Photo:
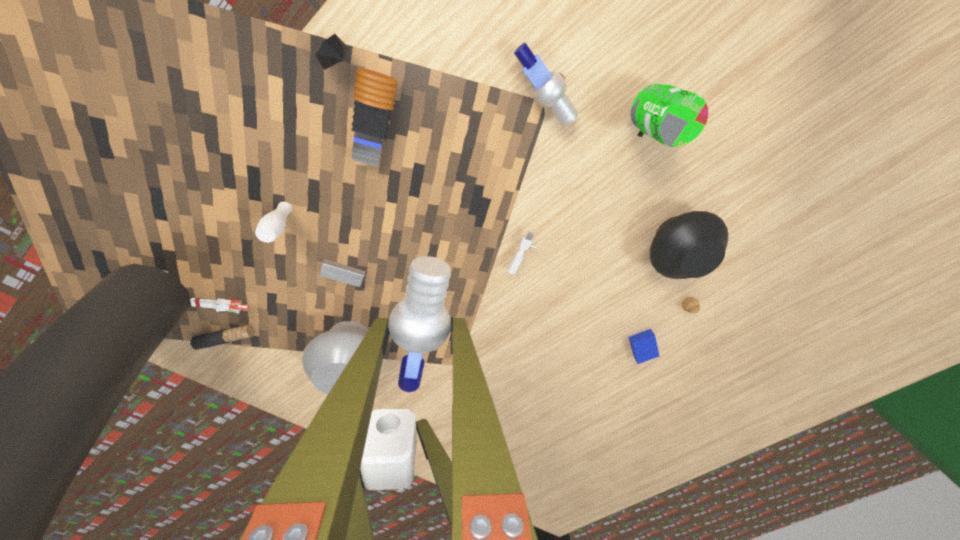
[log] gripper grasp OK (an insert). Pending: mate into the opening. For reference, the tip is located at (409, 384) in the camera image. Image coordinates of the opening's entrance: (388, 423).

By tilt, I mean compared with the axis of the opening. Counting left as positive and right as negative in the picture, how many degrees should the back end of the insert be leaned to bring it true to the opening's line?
10°

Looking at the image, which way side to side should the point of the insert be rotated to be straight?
Right

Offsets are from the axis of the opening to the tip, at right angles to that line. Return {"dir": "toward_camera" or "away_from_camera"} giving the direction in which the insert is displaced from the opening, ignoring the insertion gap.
{"dir": "away_from_camera"}

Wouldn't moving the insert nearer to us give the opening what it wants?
Yes

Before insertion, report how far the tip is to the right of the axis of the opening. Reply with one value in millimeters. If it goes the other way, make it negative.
+12.3

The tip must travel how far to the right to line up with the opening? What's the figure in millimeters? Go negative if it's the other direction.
-12.3
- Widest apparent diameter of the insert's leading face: 21 px
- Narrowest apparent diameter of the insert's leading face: 16 px
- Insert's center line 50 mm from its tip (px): (423, 307)
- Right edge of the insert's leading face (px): (419, 383)
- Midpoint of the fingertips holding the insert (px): (421, 321)
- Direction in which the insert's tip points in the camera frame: [-0.23, 0.85, 0.48]
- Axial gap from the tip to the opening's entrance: 20.0 mm
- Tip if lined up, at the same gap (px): (385, 397)
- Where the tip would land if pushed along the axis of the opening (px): (410, 409)
